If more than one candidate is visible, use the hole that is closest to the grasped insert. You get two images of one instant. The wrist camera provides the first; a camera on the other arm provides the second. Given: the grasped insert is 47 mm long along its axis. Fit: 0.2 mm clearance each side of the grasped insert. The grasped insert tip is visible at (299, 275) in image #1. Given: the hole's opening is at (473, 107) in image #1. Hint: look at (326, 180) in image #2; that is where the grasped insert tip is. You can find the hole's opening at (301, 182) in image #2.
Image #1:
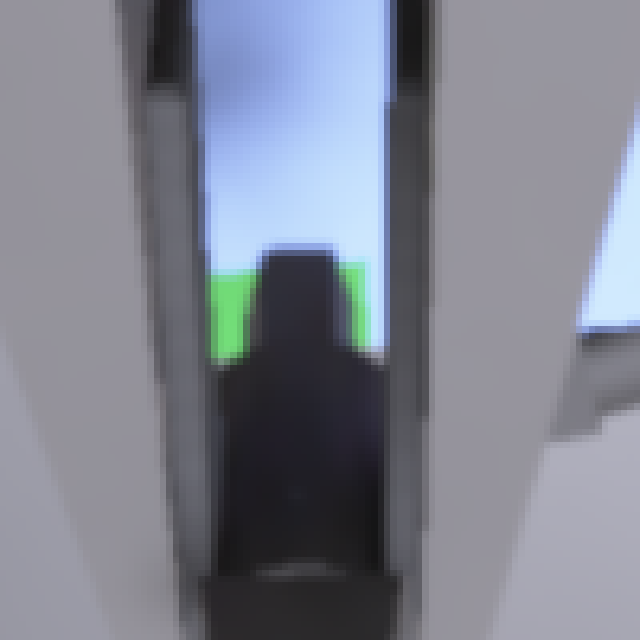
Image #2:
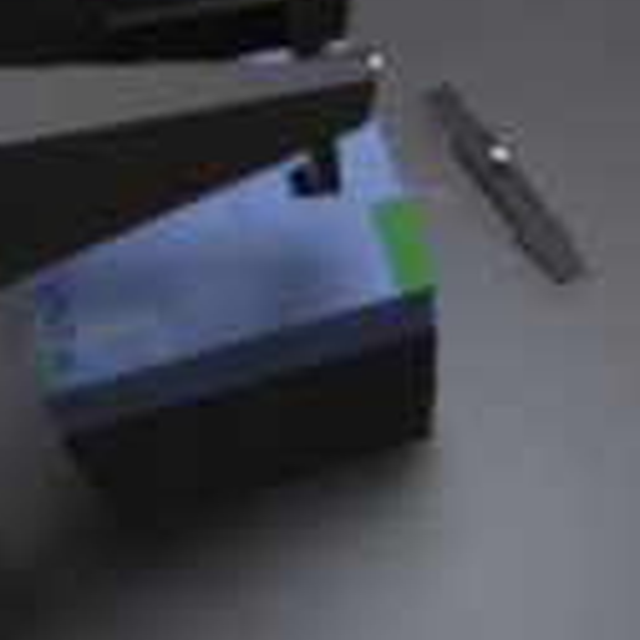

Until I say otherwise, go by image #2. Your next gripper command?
Turn the grasped insert 3° anticlockwise, as seen from its rear end. Move the grasped insert 3.4 mm to the left and 9.6 mm away from the viewer. Then push it straight in.
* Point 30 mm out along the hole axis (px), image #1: (506, 350)
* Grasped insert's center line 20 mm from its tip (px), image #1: (300, 453)
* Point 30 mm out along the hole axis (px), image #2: (283, 55)
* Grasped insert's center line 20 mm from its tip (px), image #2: (315, 91)
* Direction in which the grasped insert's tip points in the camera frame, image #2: [0.04, 0.43, 0.90]
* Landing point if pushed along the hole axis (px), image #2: (332, 239)
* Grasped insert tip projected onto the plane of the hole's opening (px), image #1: (297, 154)
